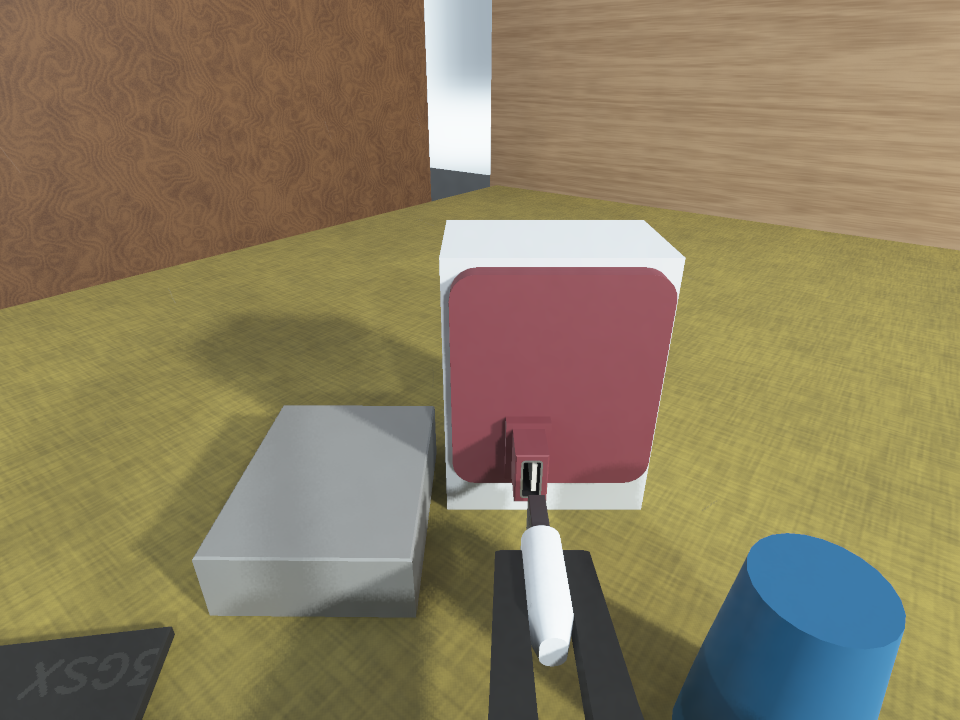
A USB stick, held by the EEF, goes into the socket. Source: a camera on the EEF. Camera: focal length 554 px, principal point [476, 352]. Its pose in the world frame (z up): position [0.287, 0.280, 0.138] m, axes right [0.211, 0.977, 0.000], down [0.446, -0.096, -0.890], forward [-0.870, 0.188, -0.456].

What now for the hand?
It's lined up and straight, so slide it straight in.
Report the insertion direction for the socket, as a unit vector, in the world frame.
[-0.98, 0.21, 0.00]
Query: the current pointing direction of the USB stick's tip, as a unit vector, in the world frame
[-0.98, 0.21, 0.00]
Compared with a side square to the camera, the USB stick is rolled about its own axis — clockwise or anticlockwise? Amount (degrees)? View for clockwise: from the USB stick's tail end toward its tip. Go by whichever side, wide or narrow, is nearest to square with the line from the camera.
clockwise, 8°
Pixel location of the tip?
[535, 511]
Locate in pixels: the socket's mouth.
[531, 479]
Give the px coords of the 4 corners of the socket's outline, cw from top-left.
[523, 462], [541, 462], [538, 496], [521, 496]
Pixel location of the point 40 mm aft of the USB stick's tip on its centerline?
[553, 652]
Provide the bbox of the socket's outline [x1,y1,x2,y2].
[521, 462, 541, 496]
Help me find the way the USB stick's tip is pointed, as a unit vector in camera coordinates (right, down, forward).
[0.00, -0.46, 0.89]
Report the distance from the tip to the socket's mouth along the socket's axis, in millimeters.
13.1 mm
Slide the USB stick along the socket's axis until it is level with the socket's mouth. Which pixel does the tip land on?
[531, 479]
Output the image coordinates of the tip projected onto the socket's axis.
[535, 512]
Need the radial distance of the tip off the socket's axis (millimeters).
0.2 mm
